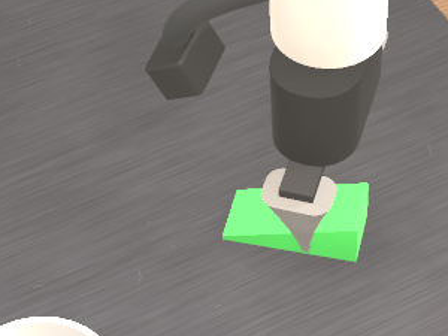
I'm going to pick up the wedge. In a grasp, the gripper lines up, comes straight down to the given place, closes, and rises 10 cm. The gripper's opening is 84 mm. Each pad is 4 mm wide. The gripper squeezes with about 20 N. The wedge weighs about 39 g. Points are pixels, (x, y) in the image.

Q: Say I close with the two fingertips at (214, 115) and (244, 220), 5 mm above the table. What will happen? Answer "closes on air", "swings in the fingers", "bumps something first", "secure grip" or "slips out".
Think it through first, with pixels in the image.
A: Way in: a finger hits the wedge at (248, 221).
Answer: bumps something first
